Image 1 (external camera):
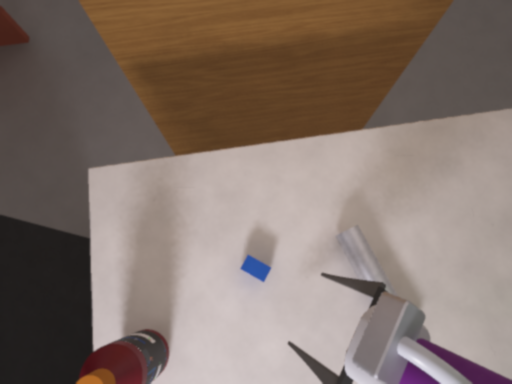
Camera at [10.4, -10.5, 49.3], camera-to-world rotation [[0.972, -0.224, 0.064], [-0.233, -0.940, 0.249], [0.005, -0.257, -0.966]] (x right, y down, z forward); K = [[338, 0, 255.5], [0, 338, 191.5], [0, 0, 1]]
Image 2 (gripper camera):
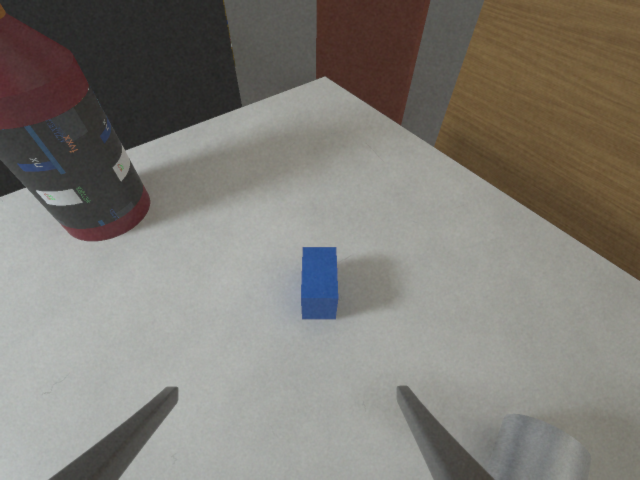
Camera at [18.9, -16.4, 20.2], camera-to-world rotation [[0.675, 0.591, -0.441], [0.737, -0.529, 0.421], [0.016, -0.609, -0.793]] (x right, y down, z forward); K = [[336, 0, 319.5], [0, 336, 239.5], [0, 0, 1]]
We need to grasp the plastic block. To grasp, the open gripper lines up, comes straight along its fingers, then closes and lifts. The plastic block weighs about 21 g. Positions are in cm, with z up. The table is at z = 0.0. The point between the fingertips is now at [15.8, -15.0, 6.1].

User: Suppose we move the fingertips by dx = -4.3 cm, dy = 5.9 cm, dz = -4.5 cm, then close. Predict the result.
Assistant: It's held firmly, and lifts cleanly.
